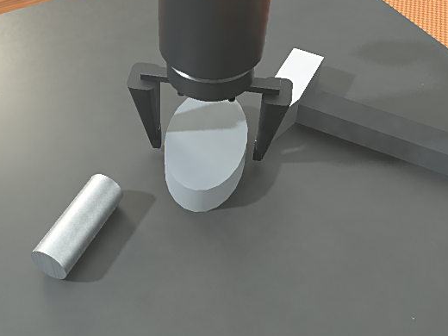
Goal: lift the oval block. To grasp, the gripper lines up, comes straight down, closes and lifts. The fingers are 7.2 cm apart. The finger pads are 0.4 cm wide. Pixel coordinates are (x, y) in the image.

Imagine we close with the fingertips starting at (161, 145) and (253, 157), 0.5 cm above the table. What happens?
It's held firmly, and lifts cleanly.
